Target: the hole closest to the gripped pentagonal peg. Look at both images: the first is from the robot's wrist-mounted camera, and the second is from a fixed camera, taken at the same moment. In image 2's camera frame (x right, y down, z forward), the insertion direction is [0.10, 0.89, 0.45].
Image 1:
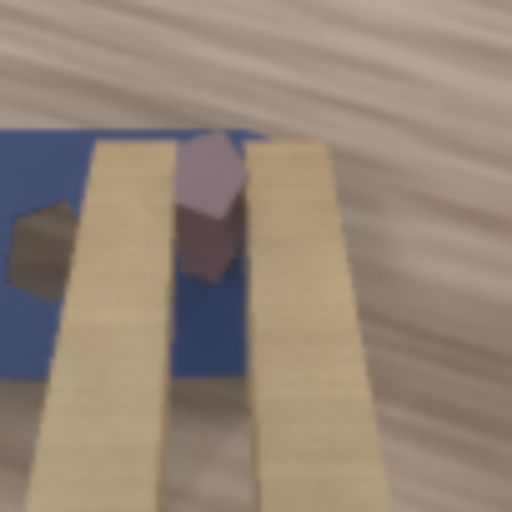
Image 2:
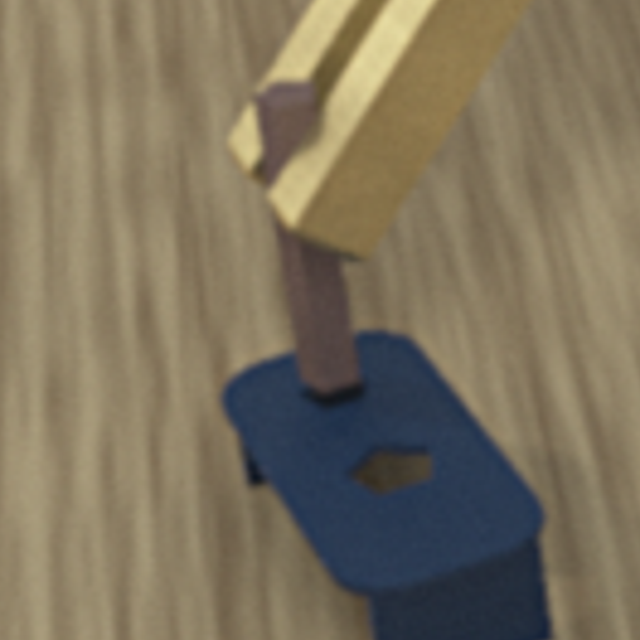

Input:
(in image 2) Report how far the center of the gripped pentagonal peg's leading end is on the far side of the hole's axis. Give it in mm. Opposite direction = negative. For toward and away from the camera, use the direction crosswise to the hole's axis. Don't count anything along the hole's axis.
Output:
0.0
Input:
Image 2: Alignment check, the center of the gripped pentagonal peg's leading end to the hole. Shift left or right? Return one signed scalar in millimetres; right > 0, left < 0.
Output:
+0.1
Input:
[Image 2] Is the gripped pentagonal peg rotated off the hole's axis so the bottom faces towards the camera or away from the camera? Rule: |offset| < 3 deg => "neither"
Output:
neither
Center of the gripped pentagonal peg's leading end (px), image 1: [207, 245]
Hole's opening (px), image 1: [207, 248]
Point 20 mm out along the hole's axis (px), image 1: [207, 227]
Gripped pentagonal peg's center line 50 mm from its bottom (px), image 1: [208, 180]
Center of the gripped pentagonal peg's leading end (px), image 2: [333, 374]
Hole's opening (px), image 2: [336, 389]
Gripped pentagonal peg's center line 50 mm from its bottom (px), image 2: [290, 117]
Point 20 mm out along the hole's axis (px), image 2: [319, 290]
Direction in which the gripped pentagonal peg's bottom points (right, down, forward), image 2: [0.10, 0.89, 0.45]
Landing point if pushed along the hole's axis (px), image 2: [335, 389]
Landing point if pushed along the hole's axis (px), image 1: [207, 248]
